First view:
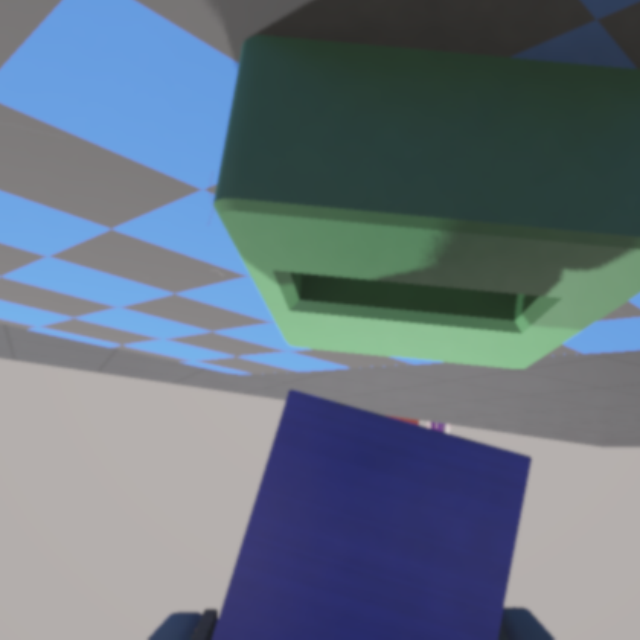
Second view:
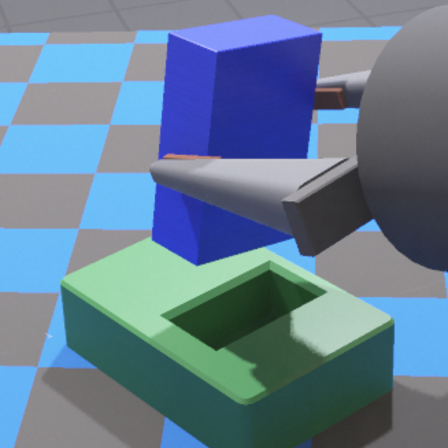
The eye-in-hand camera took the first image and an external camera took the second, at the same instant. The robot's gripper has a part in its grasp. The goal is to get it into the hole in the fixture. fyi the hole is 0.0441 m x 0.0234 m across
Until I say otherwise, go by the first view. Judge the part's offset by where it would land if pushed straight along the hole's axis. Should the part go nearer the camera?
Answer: Yes
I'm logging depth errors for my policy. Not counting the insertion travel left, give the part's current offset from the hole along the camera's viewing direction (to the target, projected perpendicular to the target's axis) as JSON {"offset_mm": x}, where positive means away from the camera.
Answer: {"offset_mm": 6.9}
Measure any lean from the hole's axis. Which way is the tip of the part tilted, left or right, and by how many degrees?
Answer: Right, 10 degrees
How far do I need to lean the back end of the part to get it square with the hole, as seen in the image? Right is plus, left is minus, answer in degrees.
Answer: 10°
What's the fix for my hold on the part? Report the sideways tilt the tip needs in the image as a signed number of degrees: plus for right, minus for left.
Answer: -10°
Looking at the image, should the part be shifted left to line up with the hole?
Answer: Yes
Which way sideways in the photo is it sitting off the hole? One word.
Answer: right
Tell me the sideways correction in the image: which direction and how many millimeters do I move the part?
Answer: Left, 0.7 mm
